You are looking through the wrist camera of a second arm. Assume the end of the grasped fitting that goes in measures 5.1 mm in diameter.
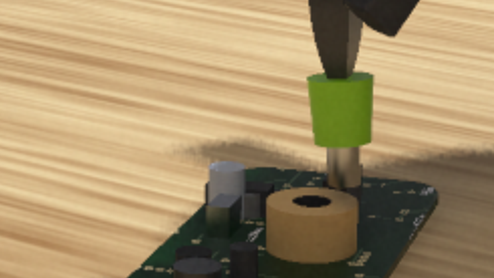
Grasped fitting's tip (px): (344, 184)
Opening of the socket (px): (312, 201)
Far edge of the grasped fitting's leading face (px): (344, 180)
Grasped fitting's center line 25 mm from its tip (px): (337, 18)
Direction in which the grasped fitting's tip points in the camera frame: [0.04, 0.94, 0.33]
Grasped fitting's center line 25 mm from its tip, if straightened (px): (349, 20)
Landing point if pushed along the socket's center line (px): (343, 204)
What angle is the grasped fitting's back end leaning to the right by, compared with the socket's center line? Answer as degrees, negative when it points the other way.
-4
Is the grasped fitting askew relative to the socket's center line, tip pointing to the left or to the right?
Right
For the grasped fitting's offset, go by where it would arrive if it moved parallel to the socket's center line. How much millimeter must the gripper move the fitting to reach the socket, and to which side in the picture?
4.8 mm to the left
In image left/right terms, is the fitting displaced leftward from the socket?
No
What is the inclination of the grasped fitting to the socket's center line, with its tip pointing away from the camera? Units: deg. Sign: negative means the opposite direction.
-4
